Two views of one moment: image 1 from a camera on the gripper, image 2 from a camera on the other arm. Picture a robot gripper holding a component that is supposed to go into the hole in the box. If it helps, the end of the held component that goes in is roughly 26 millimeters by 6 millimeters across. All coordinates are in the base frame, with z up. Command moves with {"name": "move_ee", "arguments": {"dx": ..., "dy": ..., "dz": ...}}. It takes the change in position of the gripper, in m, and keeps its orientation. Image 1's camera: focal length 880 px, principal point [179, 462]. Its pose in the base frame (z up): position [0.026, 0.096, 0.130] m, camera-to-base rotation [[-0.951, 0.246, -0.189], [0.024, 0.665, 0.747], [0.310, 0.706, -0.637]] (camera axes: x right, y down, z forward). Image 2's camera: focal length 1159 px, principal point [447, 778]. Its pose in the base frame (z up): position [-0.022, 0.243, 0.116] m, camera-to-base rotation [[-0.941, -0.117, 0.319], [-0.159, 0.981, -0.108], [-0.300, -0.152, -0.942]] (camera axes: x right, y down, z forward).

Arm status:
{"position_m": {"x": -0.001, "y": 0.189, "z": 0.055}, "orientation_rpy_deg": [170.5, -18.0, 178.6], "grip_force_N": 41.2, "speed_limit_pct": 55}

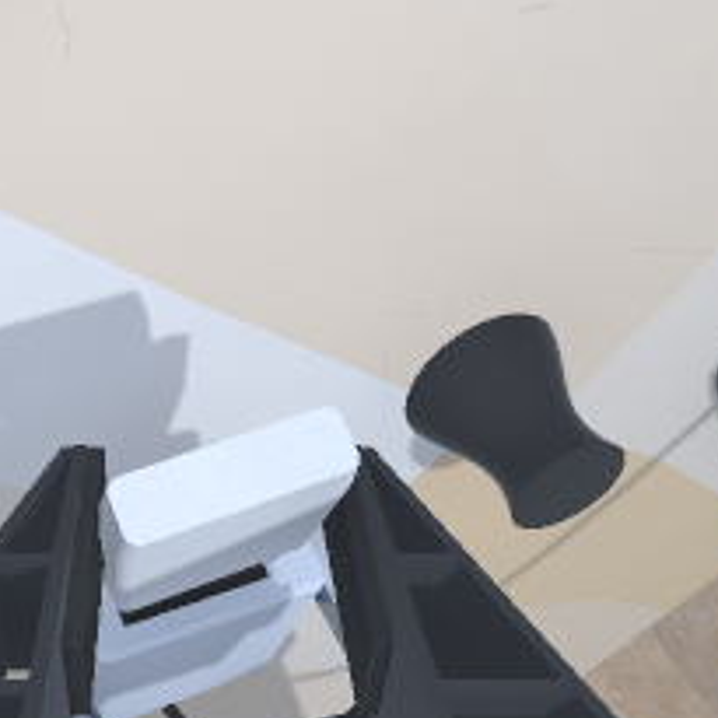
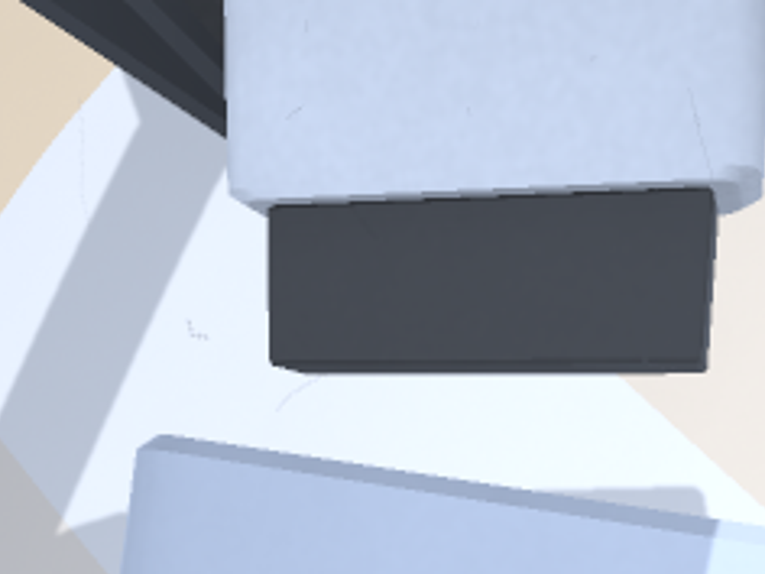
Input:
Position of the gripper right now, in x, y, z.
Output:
{"x": -0.001, "y": 0.189, "z": 0.055}

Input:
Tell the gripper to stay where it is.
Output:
{"name": "move_ee", "arguments": {"dx": 0.000, "dy": 0.000, "dz": 0.000}}

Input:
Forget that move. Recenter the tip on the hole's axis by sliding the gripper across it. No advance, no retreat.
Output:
{"name": "move_ee", "arguments": {"dx": 0.000, "dy": 0.000, "dz": 0.000}}
